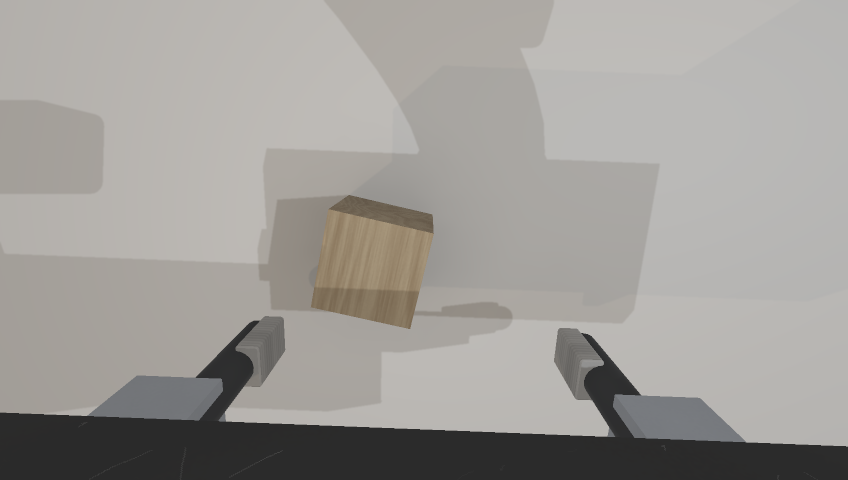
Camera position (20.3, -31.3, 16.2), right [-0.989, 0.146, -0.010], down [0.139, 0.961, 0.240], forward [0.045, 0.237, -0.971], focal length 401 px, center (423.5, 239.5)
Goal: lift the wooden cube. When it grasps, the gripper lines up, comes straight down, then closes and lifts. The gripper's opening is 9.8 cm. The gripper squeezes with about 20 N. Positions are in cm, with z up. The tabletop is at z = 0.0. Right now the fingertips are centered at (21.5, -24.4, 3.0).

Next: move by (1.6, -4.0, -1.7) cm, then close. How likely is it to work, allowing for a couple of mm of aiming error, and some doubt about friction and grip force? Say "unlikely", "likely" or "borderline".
likely

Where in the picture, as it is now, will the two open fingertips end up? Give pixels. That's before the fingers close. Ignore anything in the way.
(235, 224) and (492, 234)

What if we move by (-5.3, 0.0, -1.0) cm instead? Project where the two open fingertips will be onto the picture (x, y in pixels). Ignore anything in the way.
(430, 303) and (687, 313)

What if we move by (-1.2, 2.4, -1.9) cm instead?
(339, 360) and (572, 369)

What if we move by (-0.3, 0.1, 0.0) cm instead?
(293, 334) and (564, 345)
